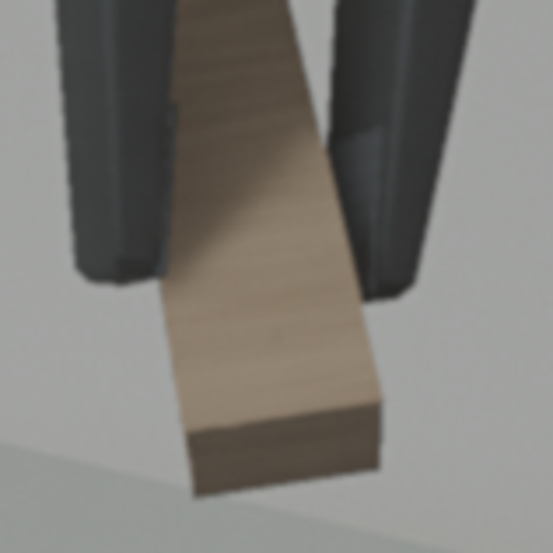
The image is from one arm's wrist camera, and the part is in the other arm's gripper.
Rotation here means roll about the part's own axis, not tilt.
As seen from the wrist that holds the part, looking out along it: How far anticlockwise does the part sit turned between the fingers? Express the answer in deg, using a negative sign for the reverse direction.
-22
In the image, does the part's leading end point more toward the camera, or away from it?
Toward
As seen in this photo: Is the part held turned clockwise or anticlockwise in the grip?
Anticlockwise
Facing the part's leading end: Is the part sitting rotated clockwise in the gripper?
No
